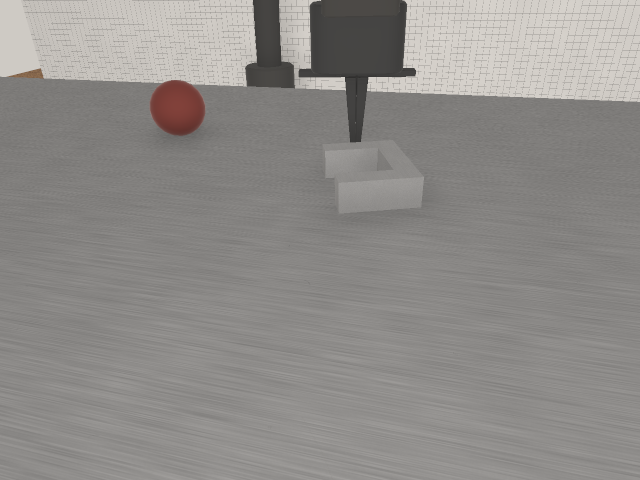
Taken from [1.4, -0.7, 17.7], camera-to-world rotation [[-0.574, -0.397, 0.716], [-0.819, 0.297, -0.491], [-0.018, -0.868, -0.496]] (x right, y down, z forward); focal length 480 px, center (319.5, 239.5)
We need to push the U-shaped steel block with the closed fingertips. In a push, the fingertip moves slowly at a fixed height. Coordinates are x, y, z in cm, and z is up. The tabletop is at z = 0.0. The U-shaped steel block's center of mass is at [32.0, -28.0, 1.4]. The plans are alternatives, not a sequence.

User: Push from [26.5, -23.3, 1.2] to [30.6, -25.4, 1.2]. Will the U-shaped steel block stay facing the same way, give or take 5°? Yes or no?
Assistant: No

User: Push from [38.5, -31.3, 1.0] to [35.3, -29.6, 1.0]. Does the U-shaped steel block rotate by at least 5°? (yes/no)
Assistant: no

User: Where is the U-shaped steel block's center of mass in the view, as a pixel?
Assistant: [376, 173]

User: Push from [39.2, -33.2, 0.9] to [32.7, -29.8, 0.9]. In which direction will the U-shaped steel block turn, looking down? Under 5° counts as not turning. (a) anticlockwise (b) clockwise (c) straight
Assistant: b

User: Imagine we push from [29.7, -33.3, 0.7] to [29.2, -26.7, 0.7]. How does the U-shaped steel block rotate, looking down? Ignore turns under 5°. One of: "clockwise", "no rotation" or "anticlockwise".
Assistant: clockwise

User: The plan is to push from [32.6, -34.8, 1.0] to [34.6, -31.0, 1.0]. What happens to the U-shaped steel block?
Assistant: It slides, and turns counterclockwise by about 15° (seen from above).

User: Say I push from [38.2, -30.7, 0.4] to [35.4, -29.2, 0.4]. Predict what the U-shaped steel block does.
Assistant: It slides along with almost no turn.

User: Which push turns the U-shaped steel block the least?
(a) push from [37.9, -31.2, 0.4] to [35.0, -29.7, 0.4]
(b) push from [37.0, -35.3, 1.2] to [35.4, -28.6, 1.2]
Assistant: (a)
